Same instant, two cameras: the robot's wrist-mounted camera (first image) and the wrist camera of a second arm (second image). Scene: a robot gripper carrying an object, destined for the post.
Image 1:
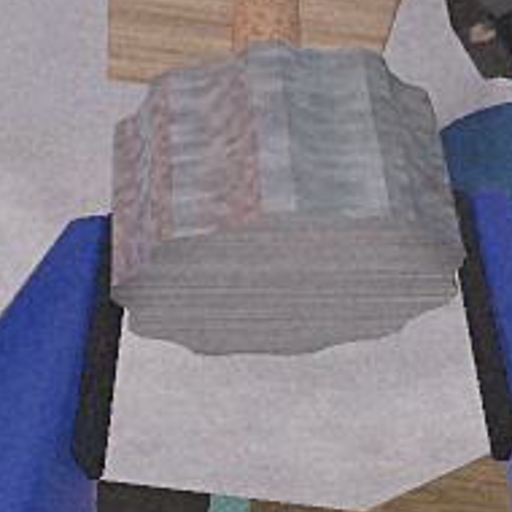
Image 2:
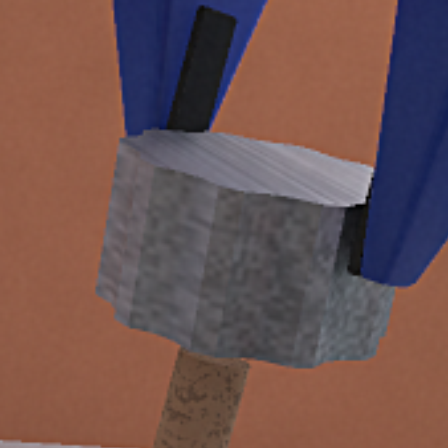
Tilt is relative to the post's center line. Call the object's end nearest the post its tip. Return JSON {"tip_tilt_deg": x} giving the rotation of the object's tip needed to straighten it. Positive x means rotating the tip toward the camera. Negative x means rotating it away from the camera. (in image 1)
{"tip_tilt_deg": -9}
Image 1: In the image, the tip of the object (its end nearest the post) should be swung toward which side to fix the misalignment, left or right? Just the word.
right
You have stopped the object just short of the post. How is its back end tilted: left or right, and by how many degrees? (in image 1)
Right, 4°
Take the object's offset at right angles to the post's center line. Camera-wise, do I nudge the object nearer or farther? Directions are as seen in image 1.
farther
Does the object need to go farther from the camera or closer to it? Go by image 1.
Farther from the camera, by 1.5 mm.
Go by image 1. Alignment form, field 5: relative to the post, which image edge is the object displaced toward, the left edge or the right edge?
Right edge
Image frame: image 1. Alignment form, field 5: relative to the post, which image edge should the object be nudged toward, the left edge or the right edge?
Left edge
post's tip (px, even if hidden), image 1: x=266, y=113
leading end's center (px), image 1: x=274, y=141
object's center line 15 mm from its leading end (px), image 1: x=289, y=279
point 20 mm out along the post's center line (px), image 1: x=267, y=271
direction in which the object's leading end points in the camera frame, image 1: [-0.09, -0.83, 0.55]
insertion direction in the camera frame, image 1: [-0.01, -0.73, 0.68]
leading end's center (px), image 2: x=242, y=311
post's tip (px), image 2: x=214, y=356
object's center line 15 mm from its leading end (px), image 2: x=267, y=180
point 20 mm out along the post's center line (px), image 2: x=262, y=180
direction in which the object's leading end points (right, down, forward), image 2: [-0.20, 0.96, 0.22]
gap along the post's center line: 5.5 mm
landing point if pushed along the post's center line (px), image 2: x=230, y=359
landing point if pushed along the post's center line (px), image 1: x=273, y=103
